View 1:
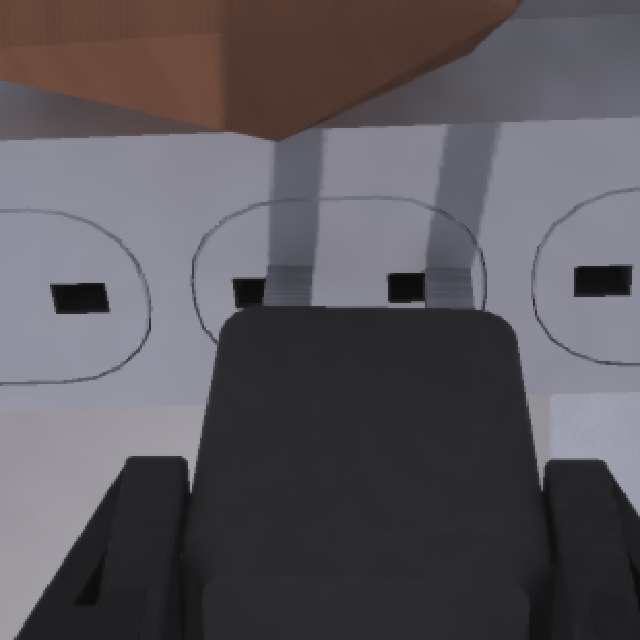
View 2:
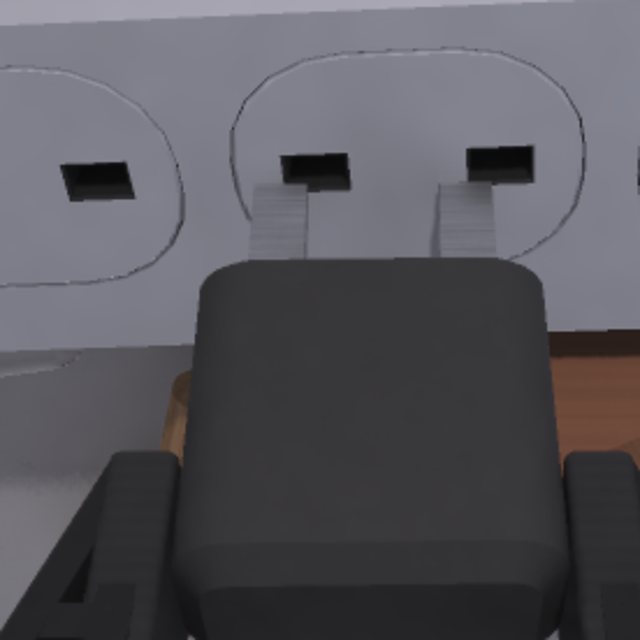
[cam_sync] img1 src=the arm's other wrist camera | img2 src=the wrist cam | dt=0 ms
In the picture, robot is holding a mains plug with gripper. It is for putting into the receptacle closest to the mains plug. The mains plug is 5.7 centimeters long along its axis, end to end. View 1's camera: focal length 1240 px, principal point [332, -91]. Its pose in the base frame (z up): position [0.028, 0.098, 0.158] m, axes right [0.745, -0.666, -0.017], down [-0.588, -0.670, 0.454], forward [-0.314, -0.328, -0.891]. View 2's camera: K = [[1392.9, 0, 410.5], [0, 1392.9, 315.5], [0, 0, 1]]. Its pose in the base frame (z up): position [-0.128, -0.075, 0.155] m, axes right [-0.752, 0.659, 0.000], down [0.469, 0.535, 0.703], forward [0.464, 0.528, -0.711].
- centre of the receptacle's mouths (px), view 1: [339, 290]
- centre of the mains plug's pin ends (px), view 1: [368, 276]
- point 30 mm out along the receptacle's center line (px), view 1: [335, 470]
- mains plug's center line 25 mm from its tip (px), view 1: [367, 405]
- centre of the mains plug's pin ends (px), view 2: [373, 192]
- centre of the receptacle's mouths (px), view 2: [408, 169]
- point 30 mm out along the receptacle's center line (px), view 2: [407, 351]
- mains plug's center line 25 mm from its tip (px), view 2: [372, 358]
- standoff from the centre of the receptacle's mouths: 0.5 mm
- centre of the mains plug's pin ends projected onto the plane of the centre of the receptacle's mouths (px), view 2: [373, 189]
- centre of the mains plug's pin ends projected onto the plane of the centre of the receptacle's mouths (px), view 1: [368, 274]

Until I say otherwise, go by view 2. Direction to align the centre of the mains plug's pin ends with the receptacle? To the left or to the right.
right

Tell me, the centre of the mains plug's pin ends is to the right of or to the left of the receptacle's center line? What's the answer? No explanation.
left

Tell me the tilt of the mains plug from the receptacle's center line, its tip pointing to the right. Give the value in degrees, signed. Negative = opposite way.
-1

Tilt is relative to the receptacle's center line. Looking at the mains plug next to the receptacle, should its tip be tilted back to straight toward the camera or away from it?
Its tip should be tilted back away from the camera.

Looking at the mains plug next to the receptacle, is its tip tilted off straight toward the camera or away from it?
Its tip is tilted off toward the camera.

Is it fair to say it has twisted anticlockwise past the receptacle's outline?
No

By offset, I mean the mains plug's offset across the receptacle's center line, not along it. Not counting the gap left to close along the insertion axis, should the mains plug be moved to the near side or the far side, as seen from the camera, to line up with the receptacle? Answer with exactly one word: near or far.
near

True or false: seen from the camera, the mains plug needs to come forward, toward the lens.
True

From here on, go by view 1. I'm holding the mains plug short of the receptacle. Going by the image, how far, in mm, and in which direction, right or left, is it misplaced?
4.2 mm, right

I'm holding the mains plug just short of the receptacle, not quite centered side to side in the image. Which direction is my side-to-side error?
Rightward.

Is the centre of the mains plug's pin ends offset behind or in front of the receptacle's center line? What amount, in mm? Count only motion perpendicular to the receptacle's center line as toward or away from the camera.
3.1 mm in front

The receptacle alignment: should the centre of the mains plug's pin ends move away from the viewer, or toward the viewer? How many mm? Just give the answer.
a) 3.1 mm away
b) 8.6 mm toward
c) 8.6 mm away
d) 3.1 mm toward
a
